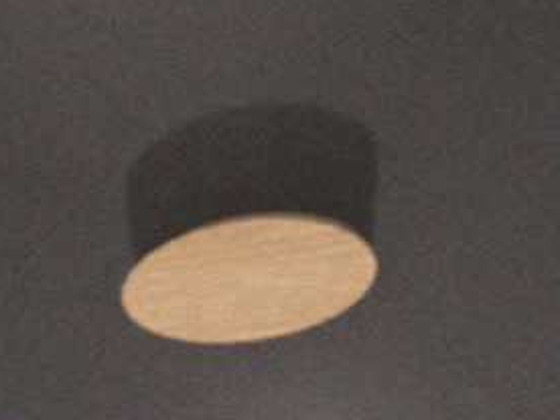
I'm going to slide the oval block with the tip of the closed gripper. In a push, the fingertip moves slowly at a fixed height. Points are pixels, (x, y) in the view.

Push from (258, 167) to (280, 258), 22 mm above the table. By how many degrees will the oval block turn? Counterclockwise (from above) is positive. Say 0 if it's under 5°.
-19
